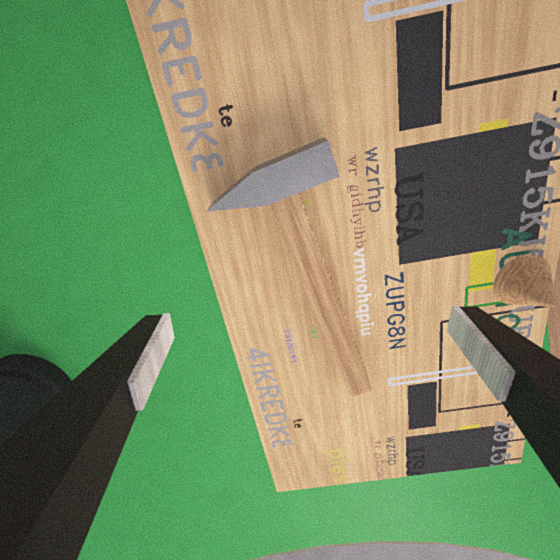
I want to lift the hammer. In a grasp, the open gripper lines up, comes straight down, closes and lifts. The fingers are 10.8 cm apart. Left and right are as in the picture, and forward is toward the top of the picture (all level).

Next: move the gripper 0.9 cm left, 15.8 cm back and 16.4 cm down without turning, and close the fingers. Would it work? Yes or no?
No

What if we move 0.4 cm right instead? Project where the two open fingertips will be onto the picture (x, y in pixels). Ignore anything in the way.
(182, 325) and (458, 318)

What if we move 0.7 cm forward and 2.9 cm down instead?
(187, 276) and (424, 269)

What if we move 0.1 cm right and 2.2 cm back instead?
(181, 369) and (438, 363)

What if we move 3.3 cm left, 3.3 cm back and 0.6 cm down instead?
(111, 379) and (352, 373)

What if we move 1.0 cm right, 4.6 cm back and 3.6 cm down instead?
(220, 359) and (420, 354)

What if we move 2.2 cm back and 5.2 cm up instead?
(135, 488) and (508, 480)

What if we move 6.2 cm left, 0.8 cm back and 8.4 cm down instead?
(109, 259) and (285, 254)

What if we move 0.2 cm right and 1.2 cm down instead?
(184, 307) and (440, 300)
